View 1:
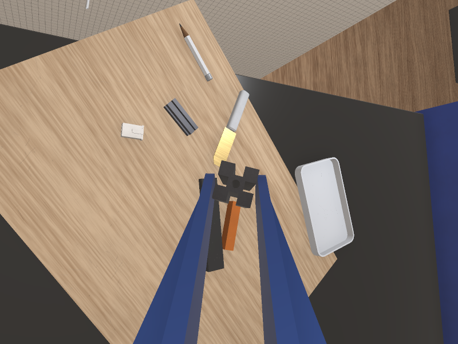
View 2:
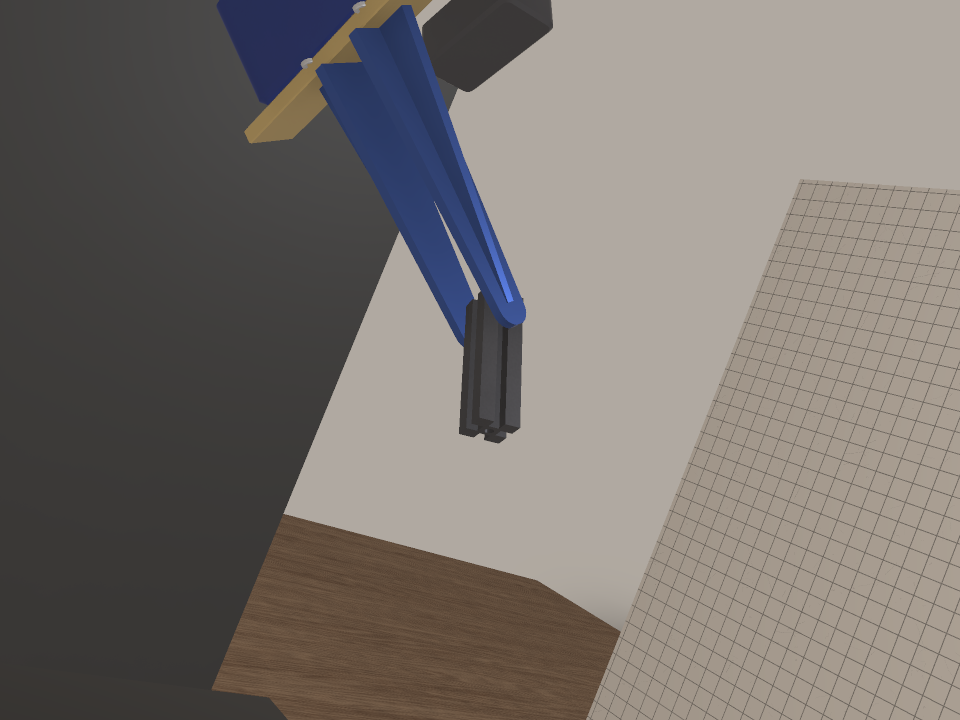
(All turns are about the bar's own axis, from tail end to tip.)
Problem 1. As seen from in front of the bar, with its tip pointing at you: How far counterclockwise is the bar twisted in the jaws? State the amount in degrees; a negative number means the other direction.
13
